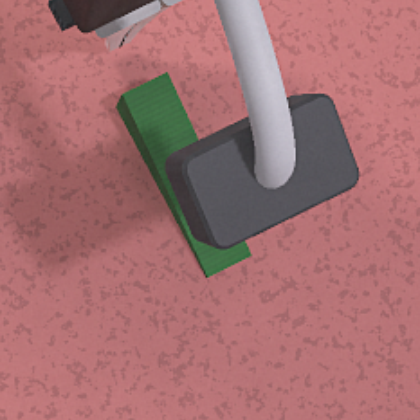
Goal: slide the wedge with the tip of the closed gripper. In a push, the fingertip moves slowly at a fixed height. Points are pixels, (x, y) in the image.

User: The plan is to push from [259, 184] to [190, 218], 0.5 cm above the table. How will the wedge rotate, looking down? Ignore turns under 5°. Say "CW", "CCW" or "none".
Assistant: CW
